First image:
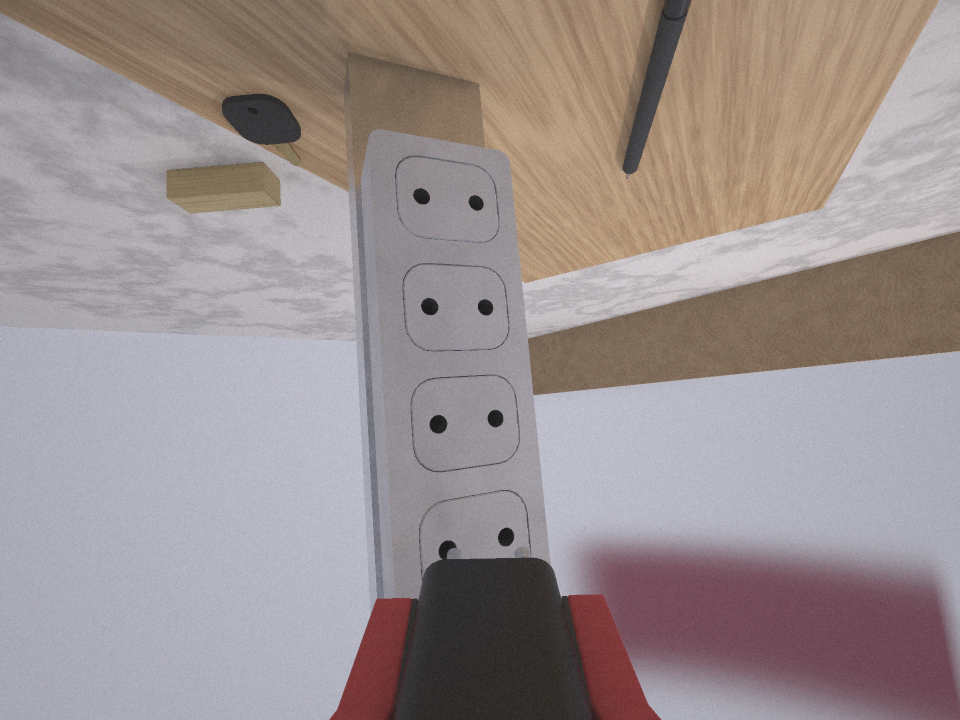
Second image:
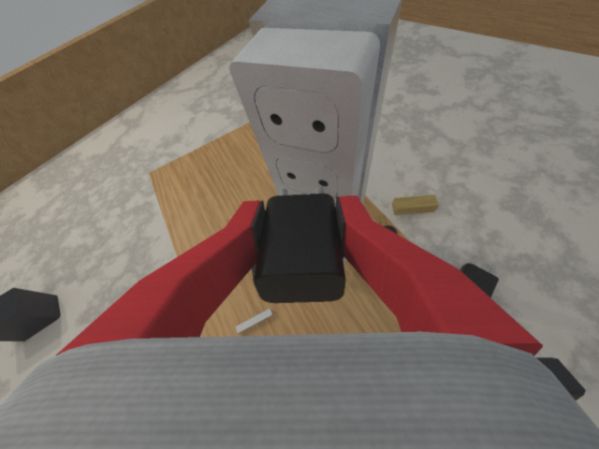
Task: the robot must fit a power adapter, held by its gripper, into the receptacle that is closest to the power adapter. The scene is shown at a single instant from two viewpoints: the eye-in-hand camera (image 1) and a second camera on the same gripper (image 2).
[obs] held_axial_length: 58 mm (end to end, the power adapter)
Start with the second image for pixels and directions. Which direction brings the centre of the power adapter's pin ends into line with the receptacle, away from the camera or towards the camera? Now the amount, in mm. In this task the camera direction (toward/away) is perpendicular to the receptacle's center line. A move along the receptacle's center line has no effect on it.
Away, 0.5 mm
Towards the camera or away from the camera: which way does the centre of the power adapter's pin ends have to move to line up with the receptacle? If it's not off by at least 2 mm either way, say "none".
none
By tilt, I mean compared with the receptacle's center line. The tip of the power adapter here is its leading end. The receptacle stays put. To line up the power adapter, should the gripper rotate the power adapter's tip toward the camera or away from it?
Rotate the tip 24.5° toward the camera.
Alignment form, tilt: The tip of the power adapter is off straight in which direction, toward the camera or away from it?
The tip is off straight by 24.5° away from the camera.
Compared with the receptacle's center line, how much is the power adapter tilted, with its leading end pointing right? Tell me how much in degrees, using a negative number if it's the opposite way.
-14.8
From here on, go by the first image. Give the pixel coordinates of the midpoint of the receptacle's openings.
[477, 543]
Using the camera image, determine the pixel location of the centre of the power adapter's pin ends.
[488, 553]
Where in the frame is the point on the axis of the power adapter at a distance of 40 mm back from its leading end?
[491, 690]
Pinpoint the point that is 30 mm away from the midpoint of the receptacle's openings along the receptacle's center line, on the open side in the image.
[525, 579]
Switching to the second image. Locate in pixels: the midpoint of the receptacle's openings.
[306, 179]
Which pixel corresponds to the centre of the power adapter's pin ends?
[301, 190]
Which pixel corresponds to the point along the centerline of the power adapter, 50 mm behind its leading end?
[300, 270]
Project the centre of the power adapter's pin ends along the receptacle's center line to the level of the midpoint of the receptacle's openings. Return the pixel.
[306, 178]
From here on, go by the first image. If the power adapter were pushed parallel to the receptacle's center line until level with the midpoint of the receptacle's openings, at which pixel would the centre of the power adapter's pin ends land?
[478, 545]
